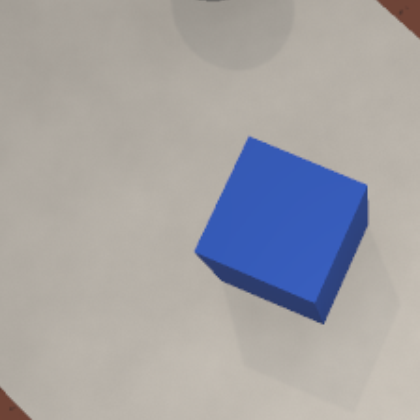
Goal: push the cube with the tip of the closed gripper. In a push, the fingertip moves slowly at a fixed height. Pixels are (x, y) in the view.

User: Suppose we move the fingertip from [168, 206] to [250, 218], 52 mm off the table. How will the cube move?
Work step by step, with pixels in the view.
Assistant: In the view, it goes mostly right.
The center of mass is at [288, 236]. Projected to the push's height, it's at [283, 222].
The push's line passes through the center of mass.
Pushing right, through the center of mass, slides it with almost no turn.
Answer: It slides along with almost no turn.
